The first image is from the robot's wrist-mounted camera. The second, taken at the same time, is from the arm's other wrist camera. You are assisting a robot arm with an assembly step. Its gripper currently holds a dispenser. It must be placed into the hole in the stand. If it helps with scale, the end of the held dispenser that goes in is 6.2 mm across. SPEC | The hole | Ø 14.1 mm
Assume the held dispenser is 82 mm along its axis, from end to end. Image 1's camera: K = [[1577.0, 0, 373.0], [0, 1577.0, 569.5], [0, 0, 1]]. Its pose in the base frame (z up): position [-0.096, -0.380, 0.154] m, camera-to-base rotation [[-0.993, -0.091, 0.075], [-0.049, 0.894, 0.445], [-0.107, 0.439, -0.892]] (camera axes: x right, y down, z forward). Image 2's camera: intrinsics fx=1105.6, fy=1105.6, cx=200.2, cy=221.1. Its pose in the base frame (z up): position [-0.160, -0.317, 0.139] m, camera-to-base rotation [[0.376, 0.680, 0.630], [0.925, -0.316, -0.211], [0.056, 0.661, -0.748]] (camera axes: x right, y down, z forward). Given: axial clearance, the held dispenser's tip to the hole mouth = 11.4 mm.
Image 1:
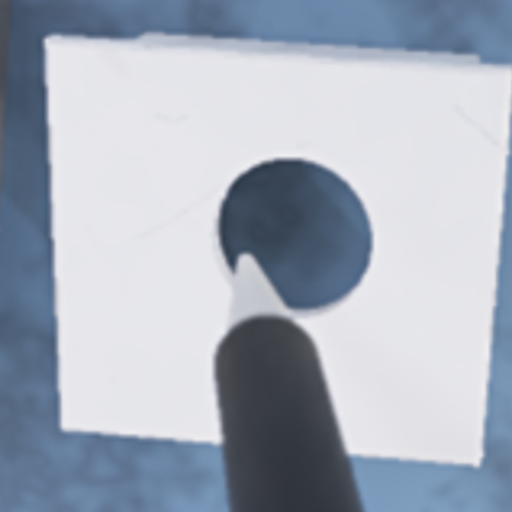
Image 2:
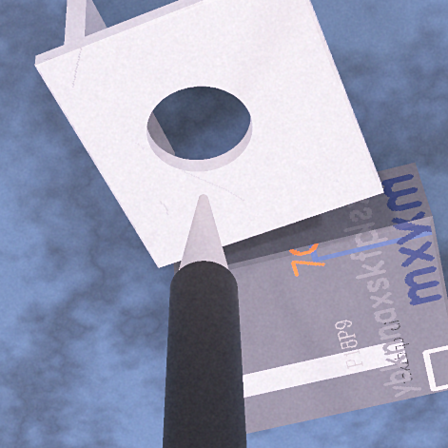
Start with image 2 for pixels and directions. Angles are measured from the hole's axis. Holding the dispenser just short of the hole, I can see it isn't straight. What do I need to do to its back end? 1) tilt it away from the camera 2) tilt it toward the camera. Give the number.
1
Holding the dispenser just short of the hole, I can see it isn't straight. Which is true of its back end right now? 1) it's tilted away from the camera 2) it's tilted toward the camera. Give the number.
2
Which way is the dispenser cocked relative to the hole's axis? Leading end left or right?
right
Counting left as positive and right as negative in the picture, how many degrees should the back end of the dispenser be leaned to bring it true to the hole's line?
-2°
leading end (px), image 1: (246, 262)
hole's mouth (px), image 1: (292, 239)
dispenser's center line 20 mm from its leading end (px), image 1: (264, 353)
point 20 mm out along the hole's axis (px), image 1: (251, 307)
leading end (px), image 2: (203, 198)
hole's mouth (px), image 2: (199, 130)
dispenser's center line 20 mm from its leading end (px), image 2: (203, 279)
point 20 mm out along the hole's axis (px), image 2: (208, 231)
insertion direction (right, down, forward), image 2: [-0.06, -0.66, 0.75]
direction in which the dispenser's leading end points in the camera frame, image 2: [0.00, -0.47, 0.89]
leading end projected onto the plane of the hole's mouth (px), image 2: (198, 143)
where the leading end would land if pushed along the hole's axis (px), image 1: (269, 227)
